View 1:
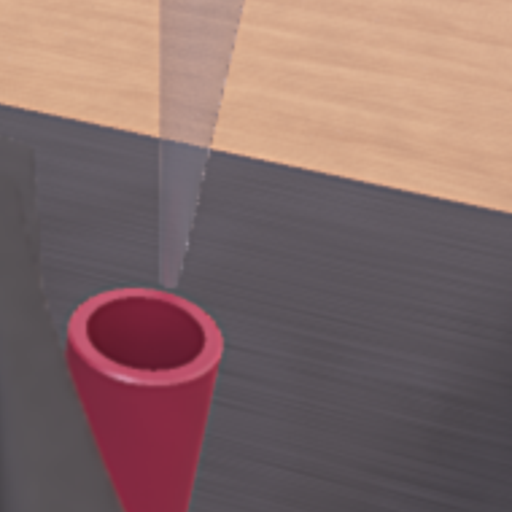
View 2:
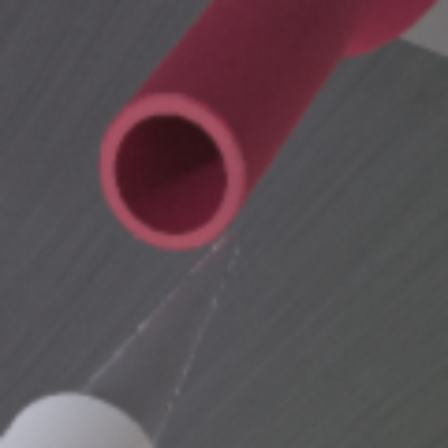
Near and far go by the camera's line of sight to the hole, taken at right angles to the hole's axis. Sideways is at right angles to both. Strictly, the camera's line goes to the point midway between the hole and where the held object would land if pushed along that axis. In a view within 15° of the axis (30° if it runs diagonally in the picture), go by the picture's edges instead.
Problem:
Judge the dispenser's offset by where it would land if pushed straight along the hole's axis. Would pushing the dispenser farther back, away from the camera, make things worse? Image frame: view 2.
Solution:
Yes
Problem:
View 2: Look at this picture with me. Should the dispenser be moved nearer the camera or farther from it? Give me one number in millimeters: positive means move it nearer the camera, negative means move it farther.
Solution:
+1 mm
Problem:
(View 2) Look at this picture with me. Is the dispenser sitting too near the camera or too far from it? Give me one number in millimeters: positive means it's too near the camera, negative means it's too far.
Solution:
-1 mm
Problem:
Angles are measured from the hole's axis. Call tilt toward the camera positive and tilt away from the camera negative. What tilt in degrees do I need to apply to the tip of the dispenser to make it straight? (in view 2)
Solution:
+3°
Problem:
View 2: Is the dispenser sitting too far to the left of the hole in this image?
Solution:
No
